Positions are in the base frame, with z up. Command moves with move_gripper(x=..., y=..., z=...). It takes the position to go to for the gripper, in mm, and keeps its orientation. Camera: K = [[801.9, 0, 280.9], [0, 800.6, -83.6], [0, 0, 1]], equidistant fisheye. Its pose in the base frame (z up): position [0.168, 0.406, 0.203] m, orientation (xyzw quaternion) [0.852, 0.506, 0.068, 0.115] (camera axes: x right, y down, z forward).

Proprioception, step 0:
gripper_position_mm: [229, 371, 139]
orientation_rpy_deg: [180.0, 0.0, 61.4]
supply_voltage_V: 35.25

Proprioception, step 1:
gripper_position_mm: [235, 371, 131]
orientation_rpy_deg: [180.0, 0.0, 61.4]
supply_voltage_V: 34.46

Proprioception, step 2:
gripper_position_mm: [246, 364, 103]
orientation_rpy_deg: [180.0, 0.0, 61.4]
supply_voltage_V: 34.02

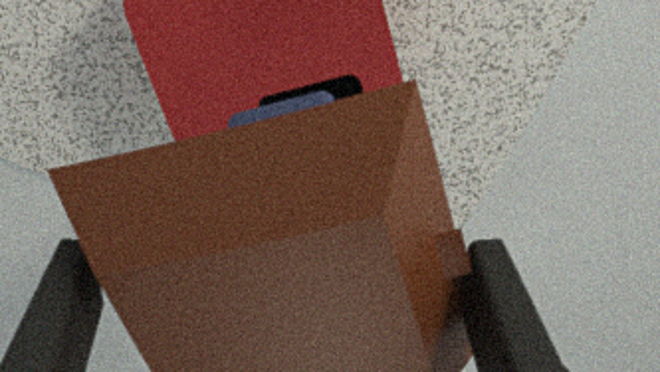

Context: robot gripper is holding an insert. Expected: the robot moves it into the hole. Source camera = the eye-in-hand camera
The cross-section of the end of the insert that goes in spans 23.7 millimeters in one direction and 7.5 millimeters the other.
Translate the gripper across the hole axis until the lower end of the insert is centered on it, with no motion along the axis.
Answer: move_gripper(x=254, y=367, z=103)
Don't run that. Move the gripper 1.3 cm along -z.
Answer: move_gripper(x=246, y=364, z=90)
